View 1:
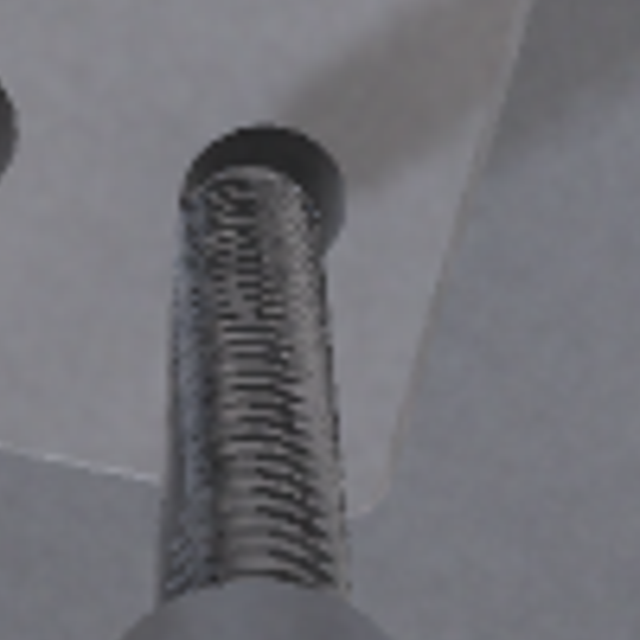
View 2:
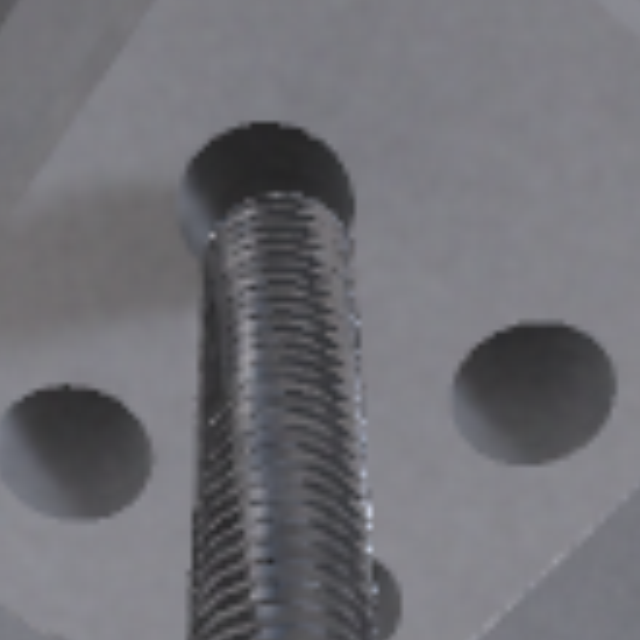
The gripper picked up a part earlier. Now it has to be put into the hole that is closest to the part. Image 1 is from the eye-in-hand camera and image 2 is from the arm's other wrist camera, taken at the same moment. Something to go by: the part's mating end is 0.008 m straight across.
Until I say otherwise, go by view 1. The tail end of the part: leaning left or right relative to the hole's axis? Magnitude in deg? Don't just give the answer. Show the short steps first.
Tip at [248, 231]
30 mm back along its center line: [252, 566]
If it were straight, that would be at [256, 566]
The difference has a component of 4.1 px left
At about 24.71 px/mm, that's 4.1 / 24.71 = 0.2 mm
Its tail end leans asin(0.2 / 30) = 0° that way
Answer: 0 degrees
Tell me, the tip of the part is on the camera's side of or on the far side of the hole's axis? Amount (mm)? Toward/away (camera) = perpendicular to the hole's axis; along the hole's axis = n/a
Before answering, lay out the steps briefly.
View 1: tip at [248, 231], hole at [263, 203]
View 2: tip at [279, 261], hole at [265, 209]
Let g be the gap along the axis, d the offset away from view 1's camera, and s the offset to the right in view 1
s ≈ -0.9 mm
In view 1 it looks 1.5 mm out along the axis: 0.43 g + 0.9 d + 0.01 s = 1.5
In view 2 it looks 2.5 mm out along the axis: 0.46 g - 0.83 d - 0.31 s = 2.5
Solving: g = 4.2 mm, d = -0.3 mm
Answer: camera's side, 0.3 mm
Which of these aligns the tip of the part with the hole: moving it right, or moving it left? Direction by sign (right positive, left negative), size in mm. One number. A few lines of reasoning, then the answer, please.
Tip at [248, 231], hole at [263, 203]
Gap along the axis ≈ 4.2 mm
Pushed straight in, it lands at [247, 197]
Its miss has a component of 16.4 px left
Scale that way ≈ 17.82 px/mm
Offset = 16.4 / 17.82 = 0.9 mm
Answer: 0.9
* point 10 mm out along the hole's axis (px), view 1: [267, 288]
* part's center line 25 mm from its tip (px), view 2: [281, 561]
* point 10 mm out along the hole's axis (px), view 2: [264, 309]
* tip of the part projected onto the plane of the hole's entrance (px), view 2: [279, 221]
